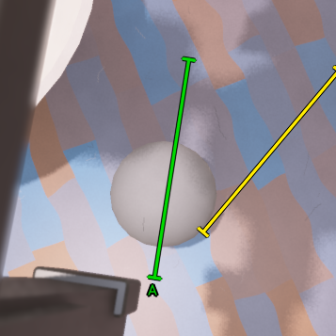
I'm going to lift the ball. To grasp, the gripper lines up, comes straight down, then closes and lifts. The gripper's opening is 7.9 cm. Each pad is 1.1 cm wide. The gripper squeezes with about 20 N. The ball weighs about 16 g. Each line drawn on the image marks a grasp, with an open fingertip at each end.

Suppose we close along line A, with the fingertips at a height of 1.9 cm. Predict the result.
It's held firmly, and lifts cleanly.
